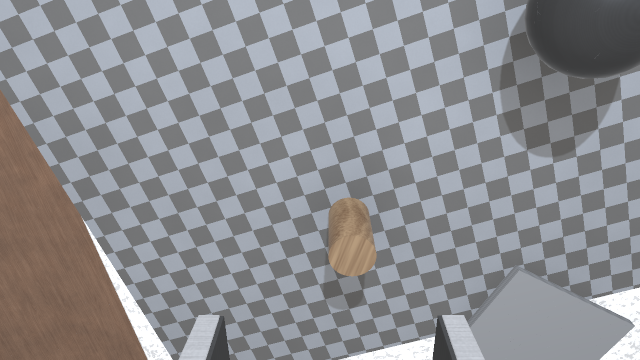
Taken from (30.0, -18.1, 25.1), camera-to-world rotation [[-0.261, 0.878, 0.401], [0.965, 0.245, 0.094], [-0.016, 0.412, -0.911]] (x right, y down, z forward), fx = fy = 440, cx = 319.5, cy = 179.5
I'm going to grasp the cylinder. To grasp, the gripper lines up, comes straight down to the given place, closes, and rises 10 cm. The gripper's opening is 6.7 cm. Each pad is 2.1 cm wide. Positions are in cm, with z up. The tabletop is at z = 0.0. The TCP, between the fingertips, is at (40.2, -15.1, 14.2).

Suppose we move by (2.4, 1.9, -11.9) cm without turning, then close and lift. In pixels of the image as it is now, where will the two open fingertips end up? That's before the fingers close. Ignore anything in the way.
(293, 228) and (406, 228)

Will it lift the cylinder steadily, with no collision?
Yes.

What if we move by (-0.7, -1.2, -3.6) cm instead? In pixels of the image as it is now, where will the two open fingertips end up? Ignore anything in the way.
(221, 251) and (392, 250)

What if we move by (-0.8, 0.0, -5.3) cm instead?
(256, 235) and (413, 234)

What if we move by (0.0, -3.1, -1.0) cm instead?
(145, 299) and (342, 298)
